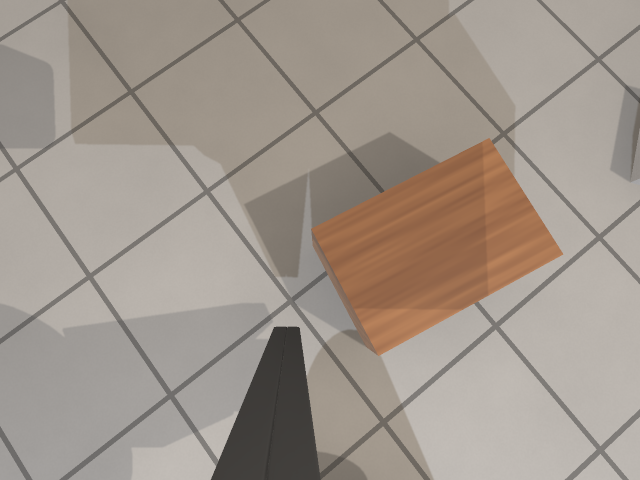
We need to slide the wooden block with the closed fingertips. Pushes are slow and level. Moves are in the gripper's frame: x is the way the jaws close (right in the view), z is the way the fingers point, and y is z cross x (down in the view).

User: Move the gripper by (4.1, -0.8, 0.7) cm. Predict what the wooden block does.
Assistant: It slides, and turns counterclockwise by about 15° (seen from above).
